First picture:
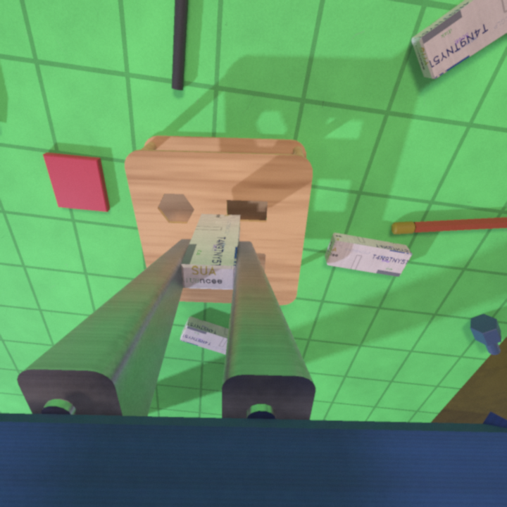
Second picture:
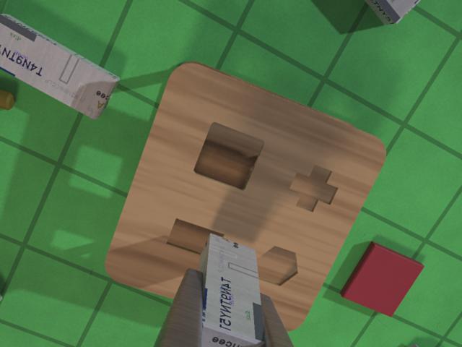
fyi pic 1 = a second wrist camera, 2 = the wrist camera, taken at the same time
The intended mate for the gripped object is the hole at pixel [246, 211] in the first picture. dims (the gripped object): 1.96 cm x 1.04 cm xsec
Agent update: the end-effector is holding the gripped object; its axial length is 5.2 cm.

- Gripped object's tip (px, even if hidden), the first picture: x=221, y=223
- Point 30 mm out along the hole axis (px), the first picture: x=243, y=240
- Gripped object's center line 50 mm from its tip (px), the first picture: x=209, y=275
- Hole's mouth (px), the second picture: x=195, y=239
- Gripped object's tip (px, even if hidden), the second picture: x=228, y=250
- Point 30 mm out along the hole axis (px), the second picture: x=194, y=276
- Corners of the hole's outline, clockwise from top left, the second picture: x=176, y=218, x=224, y=234, x=213, y=259, x=166, y=243
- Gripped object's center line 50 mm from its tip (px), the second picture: x=226, y=341
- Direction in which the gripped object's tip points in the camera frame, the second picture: [0.00, -0.36, 0.93]
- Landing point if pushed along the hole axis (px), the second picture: x=226, y=241
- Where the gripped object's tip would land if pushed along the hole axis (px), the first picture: x=223, y=216
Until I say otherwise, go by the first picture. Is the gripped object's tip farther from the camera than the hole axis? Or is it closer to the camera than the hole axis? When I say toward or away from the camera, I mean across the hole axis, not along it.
Farther
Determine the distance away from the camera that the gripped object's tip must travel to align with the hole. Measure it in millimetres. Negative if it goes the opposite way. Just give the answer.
-6
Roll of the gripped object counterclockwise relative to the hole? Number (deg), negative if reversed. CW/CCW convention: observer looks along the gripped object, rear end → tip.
-1
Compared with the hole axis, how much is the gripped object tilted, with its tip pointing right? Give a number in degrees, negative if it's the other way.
-1
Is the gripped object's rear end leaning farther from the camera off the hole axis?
No
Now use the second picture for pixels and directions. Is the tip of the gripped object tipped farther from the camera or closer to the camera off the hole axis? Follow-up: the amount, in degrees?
Closer, 4°
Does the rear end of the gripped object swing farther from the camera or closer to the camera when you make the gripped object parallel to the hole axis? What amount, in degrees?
Closer, 4°
